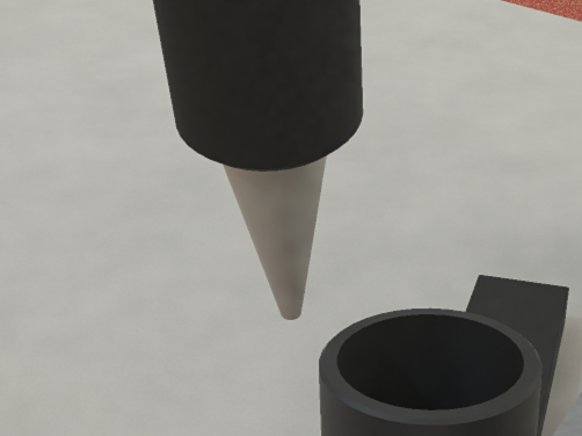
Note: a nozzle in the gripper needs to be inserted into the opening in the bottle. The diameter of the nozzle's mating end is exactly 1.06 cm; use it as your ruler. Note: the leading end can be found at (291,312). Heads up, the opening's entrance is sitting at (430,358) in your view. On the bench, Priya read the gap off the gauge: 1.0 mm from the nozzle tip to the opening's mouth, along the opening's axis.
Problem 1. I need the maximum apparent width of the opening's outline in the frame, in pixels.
186 px
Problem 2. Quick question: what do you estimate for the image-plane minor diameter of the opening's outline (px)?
95 px
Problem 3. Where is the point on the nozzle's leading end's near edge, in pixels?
(290,320)
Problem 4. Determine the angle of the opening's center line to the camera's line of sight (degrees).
59 degrees
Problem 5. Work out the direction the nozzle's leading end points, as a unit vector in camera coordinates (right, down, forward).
[-0.02, 0.69, 0.72]
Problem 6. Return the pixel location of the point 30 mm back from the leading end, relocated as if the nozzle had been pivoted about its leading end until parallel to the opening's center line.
(276,18)
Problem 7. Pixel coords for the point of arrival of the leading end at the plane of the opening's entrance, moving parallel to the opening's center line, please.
(291,321)
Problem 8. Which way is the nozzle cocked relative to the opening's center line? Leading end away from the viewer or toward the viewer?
away
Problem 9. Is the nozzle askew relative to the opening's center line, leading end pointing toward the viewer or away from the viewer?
away
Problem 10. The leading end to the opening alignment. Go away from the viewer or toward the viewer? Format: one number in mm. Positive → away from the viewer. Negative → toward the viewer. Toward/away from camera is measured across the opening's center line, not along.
-8
